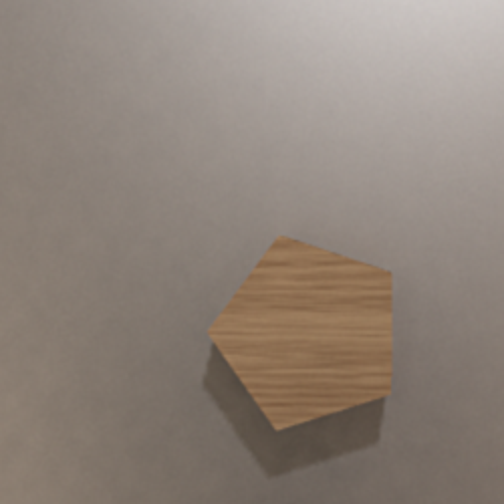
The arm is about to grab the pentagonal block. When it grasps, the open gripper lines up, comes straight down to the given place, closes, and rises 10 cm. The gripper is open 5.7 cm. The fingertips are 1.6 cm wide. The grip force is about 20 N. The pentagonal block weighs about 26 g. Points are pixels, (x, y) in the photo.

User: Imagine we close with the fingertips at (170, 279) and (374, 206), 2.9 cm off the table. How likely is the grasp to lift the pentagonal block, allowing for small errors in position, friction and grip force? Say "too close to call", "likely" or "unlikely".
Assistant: unlikely
